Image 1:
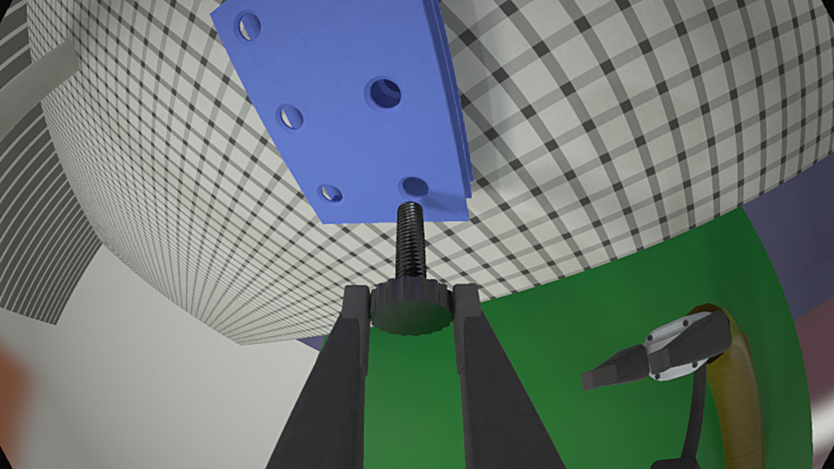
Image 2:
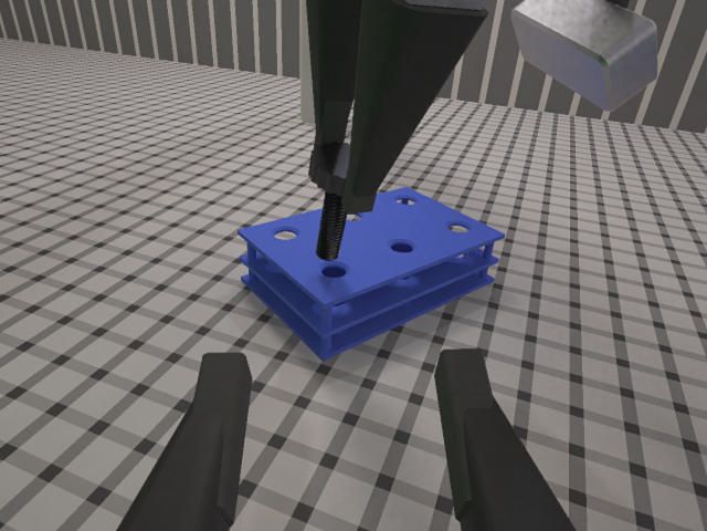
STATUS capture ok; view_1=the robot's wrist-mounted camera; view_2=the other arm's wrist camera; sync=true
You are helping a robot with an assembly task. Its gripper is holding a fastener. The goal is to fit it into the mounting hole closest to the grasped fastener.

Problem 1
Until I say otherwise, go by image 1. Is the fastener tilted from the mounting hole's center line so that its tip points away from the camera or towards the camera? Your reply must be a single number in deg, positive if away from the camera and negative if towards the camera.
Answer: +5
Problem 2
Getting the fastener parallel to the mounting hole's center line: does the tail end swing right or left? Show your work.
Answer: Tip at x=410, y=210
50 mm back along its center line: x=411, y=312
If it were straight, that would be at x=377, y=310
The difference has a component of 32.0 px right
At about 2.91 px/mm, that's 32.0 / 2.91 = 11.0 mm
Its tail end leans asin(11.0 / 50) = 13° that way, so its tip points left
So: left
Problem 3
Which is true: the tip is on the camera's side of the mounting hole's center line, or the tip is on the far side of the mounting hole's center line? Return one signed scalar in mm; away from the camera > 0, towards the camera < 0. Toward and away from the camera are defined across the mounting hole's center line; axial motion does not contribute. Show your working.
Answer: Image 1: tip at x=410, y=210, mounting hole at x=414, y=189
Image 2: tip at x=327, y=253, mounting hole at x=333, y=269
Let g be the gap along the axis, d the offset away from image 1's camera, and s the offset to the right in image 1
s ≈ 1.0 mm
In image 1 it looks 9.4 mm out along the axis: 0.68 g + 0.74 d = 9.4
In image 2 it looks 7.5 mm out along the axis: 0.85 g - 0.08 d - 0.51 s = 7.5
Solving: g = 9.8 mm, d = 3.7 mm
So: +3.7
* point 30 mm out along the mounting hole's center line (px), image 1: x=398, y=238
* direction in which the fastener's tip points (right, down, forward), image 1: [-0.02, -0.74, 0.67]
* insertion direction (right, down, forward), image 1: [0.21, -0.75, 0.63]
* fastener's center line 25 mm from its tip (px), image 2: x=334, y=213
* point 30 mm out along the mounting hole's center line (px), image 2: x=336, y=214
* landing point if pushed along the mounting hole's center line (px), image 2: x=326, y=270
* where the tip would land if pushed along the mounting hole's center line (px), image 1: x=414, y=196
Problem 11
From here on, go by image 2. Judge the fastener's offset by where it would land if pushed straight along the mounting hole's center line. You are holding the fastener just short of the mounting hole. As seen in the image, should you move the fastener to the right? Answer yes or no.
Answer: Yes
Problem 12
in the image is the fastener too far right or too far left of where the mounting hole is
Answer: too far left
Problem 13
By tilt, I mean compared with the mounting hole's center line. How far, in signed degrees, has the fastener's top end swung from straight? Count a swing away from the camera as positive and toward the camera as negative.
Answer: -12°
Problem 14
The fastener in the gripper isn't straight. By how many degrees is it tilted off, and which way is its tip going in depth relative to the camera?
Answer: 12°, tip away from the camera
